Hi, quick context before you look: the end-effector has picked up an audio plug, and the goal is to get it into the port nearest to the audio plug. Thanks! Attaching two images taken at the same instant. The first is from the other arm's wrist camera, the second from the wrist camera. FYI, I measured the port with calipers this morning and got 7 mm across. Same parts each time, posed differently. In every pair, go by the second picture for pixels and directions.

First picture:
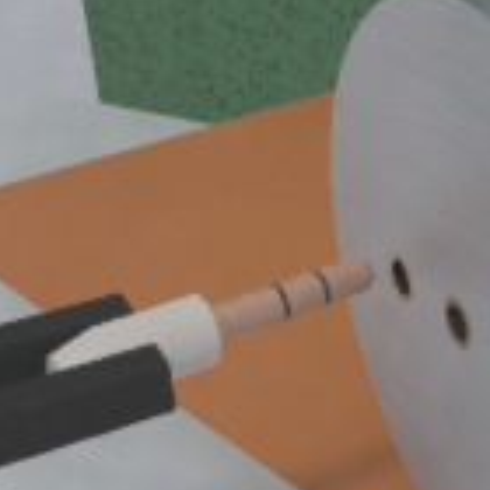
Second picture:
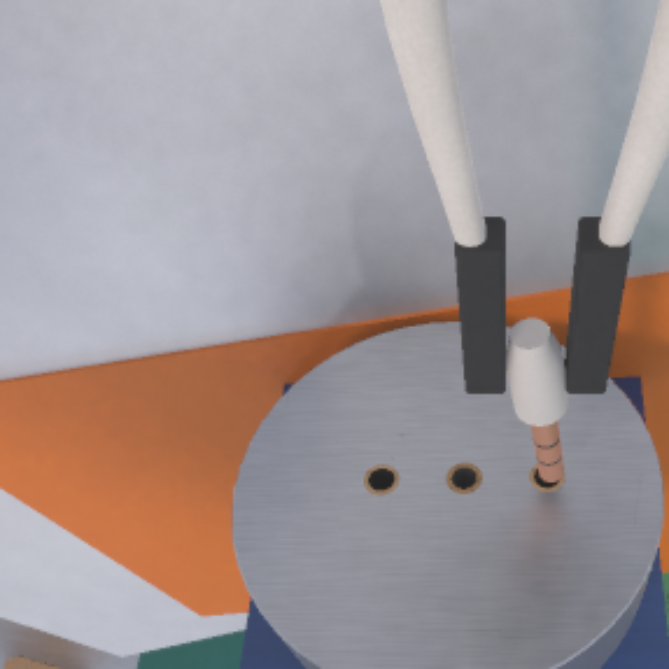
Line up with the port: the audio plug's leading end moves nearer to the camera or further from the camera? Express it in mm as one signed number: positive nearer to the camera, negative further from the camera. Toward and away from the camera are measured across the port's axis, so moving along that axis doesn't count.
-2.6
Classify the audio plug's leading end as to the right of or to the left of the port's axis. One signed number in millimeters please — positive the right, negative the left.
1.2
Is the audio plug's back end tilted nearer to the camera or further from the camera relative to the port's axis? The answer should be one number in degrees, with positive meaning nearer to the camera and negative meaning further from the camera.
1

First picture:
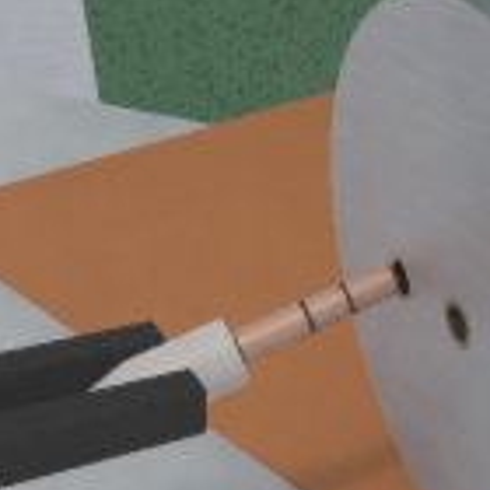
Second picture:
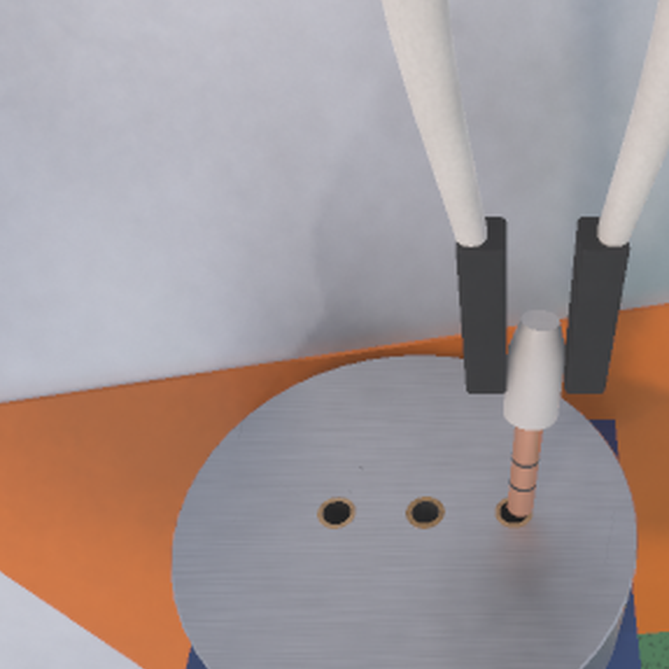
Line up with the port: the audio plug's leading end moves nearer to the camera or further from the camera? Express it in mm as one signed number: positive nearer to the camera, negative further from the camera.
0.3
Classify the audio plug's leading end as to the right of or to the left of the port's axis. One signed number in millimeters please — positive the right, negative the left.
1.5
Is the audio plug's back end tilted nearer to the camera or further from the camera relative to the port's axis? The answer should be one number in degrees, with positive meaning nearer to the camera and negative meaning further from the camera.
-11

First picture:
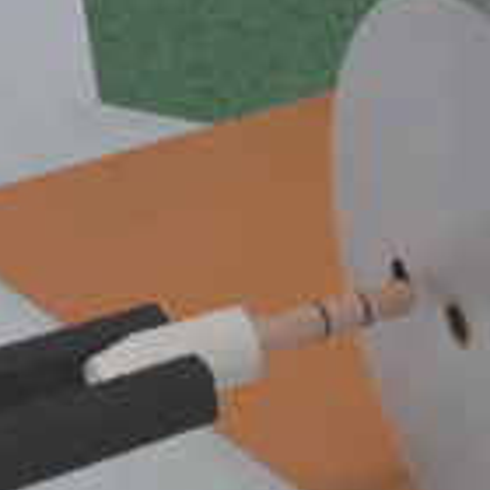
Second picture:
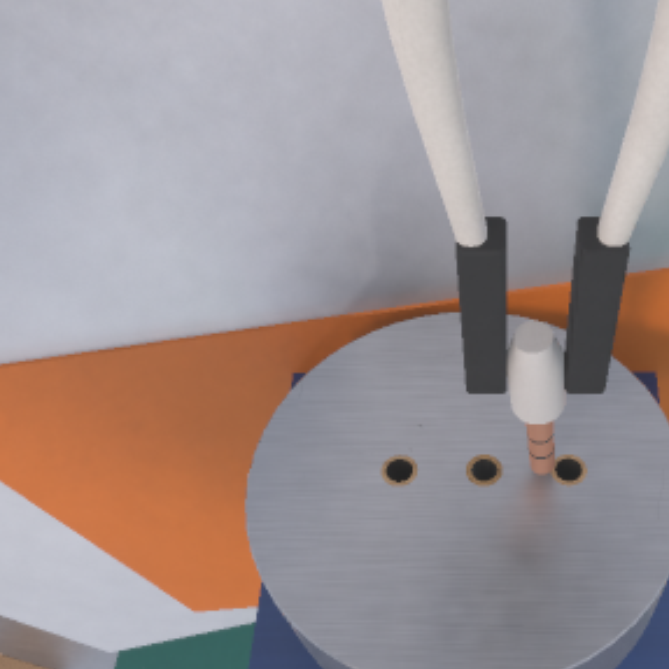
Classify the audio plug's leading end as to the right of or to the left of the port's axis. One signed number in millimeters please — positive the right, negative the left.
-6.8
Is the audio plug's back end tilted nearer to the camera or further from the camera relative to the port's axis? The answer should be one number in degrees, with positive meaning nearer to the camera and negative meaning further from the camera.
5

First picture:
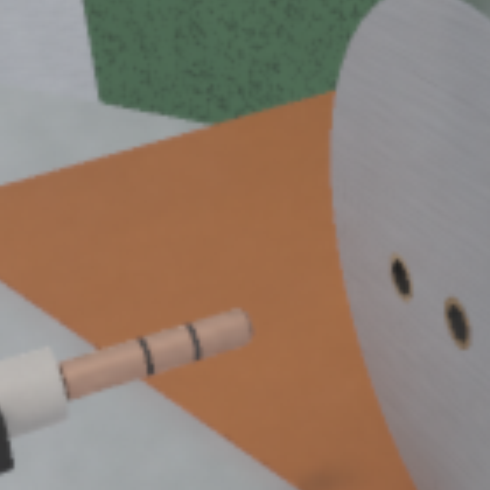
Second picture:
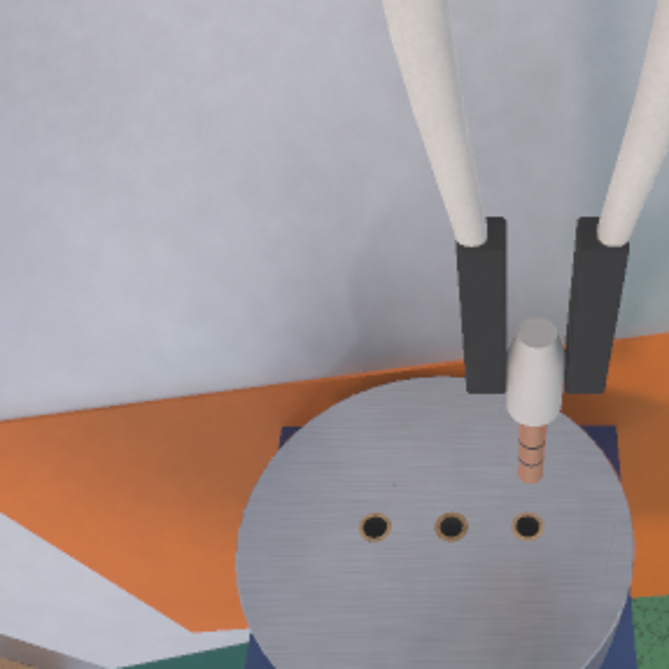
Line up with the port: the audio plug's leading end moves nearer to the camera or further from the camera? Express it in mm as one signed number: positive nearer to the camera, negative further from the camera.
0.0
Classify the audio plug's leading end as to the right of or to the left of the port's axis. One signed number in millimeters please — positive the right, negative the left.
0.0
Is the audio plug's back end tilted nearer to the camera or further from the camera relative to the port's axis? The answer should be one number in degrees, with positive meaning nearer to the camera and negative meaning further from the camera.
0
